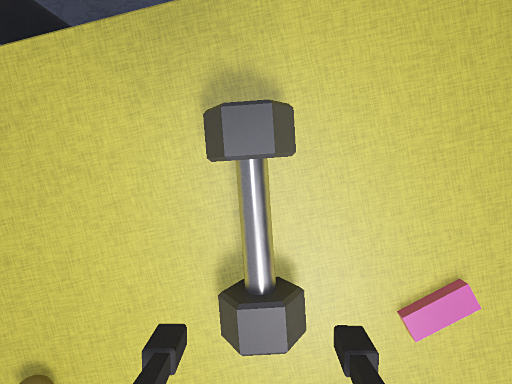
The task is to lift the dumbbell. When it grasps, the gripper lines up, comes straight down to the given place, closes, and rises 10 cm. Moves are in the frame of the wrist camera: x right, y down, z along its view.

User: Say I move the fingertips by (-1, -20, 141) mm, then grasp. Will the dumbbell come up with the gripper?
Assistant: No.

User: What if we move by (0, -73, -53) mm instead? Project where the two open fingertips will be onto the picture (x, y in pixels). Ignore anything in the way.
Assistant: (130, 47) and (398, 45)

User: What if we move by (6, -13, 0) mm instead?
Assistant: (205, 296) and (351, 297)

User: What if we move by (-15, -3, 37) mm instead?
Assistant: (168, 294) and (279, 295)

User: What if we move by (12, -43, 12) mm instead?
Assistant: (225, 202) and (358, 203)
